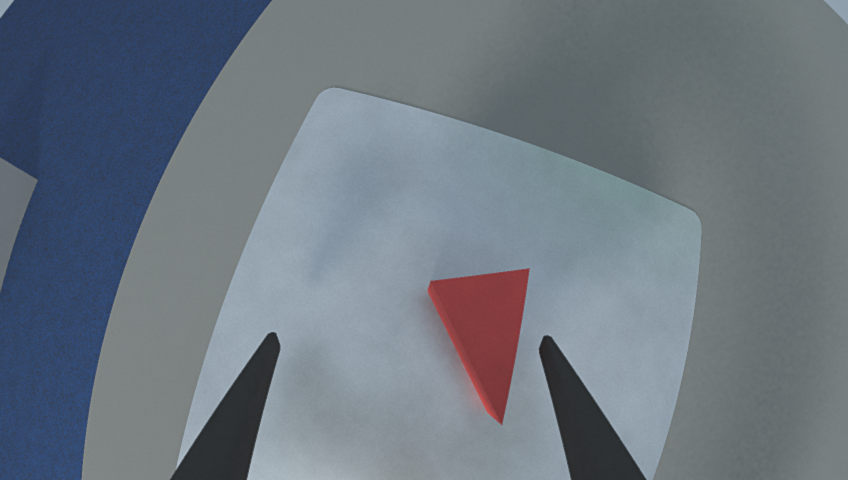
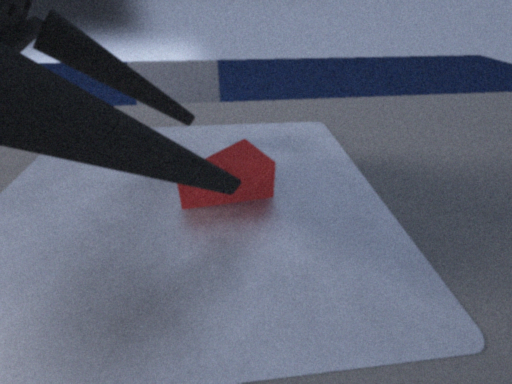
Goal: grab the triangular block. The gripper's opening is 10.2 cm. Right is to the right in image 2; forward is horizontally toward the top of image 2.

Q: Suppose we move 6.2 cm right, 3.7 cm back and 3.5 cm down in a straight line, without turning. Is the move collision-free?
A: No.
